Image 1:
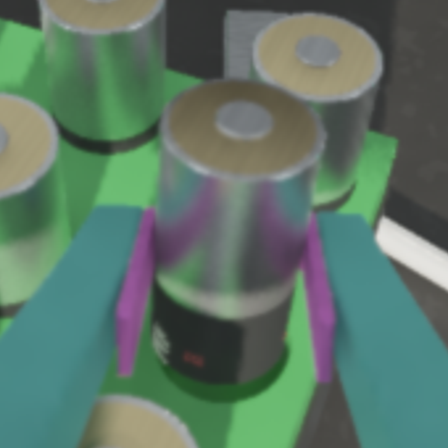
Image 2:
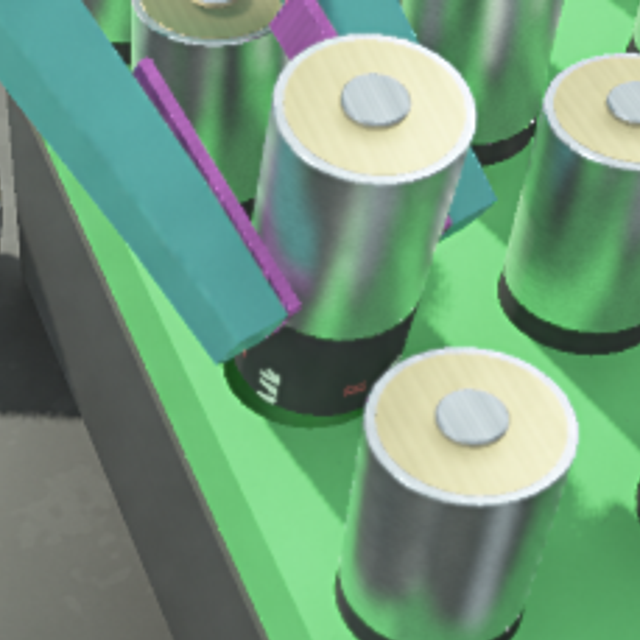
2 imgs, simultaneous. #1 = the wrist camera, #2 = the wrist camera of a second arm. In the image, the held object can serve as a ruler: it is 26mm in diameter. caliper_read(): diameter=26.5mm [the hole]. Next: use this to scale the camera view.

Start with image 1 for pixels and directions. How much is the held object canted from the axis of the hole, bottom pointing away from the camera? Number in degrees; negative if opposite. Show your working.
If it were straight, the held object would be seen about 32° from end-on
It's seen about 40° from end-on
Its top leans 40 - 32 = 8° farther from the camera, so its bottom points closer to the camera
Answer: -8

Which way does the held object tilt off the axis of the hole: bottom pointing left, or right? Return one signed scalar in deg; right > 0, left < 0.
-1
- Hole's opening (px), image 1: [223, 340]
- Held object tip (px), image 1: [218, 330]
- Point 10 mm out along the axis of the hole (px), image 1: [225, 312]
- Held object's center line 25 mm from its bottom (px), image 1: [229, 237]
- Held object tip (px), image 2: [315, 348]
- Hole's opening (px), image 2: [307, 365]
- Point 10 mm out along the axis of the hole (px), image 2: [312, 318]
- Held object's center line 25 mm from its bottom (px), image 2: [342, 239]
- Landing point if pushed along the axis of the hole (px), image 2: [313, 363]
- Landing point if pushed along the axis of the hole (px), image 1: [217, 338]
